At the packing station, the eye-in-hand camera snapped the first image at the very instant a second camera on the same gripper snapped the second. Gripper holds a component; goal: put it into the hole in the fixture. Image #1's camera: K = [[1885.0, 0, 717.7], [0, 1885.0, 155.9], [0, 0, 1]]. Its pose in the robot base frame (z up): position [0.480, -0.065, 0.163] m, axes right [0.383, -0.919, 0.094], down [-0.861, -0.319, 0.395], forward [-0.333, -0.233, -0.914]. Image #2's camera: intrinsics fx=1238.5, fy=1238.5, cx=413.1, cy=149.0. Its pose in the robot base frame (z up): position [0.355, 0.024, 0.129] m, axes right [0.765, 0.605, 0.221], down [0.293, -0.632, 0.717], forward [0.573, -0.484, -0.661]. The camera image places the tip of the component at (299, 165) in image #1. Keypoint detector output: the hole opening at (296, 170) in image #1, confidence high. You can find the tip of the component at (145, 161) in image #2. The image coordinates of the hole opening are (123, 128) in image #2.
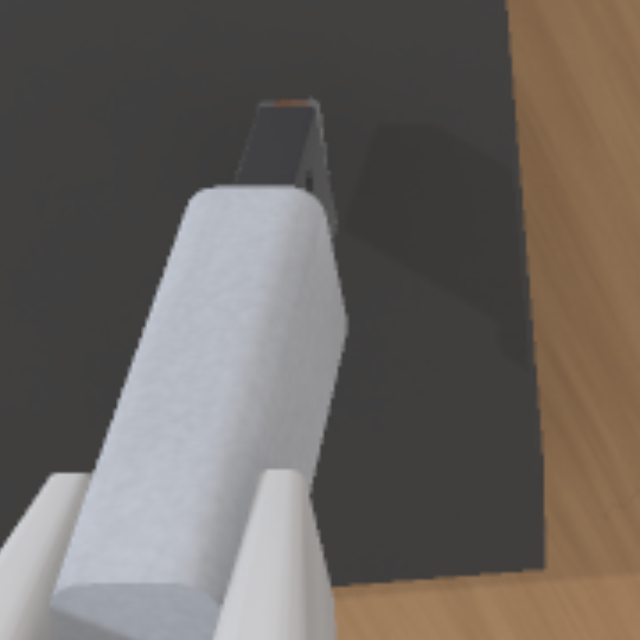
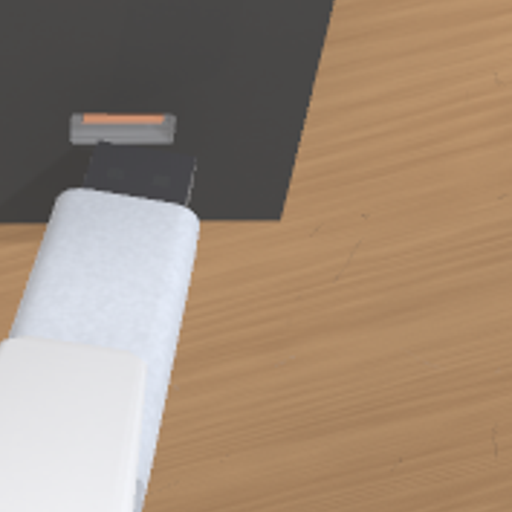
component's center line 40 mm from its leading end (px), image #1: (186, 559)
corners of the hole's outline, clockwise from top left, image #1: (256, 102), (318, 98), (336, 236), (275, 240)
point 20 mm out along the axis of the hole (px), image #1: (266, 280)
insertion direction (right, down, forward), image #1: [-0.09, -0.40, 0.91]
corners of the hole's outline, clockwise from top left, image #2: (71, 113), (176, 115), (172, 143), (69, 142)
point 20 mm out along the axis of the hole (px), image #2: (135, 254)
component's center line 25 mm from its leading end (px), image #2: (104, 308)
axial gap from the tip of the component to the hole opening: 4.6 mm
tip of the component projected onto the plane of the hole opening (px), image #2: (142, 134)
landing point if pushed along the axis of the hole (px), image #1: (305, 142)
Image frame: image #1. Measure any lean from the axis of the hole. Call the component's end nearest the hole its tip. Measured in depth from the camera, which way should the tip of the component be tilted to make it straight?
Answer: Away from the camera
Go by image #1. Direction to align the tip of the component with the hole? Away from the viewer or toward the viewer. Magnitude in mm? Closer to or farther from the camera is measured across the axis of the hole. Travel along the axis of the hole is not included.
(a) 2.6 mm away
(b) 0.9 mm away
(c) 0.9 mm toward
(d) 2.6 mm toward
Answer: a
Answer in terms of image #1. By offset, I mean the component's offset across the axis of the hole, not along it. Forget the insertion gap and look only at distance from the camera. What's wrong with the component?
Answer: Too close to the camera.
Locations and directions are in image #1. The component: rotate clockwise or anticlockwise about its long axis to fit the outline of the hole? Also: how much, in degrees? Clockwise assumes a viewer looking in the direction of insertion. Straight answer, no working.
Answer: 0 deg
